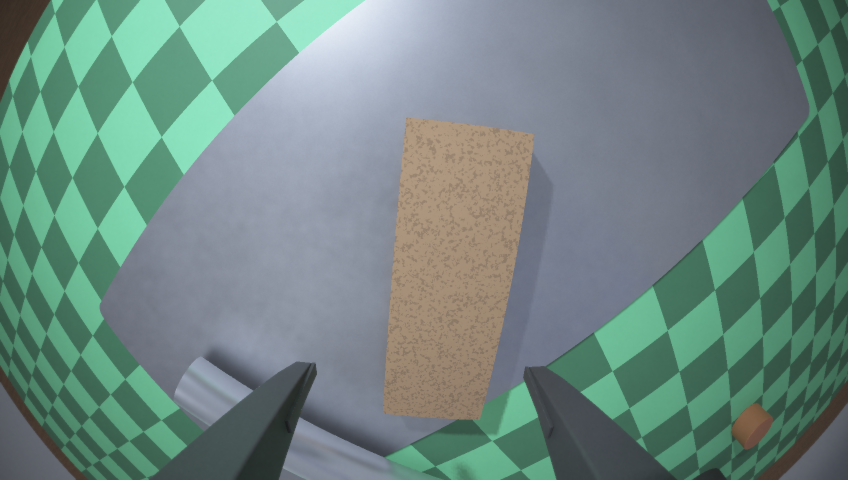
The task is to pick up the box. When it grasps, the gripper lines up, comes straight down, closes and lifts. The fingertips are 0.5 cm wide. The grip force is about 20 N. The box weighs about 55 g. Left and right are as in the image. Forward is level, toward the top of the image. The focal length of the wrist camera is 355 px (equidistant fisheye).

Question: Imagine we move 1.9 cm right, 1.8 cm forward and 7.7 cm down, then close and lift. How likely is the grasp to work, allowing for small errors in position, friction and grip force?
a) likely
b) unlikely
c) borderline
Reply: a

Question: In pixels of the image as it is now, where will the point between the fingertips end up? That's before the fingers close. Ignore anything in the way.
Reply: [459, 253]

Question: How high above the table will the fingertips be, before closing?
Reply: 1.2 cm

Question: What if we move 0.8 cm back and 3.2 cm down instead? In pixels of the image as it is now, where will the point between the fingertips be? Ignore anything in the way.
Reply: [421, 344]

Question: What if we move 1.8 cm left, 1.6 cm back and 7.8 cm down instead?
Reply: [388, 312]
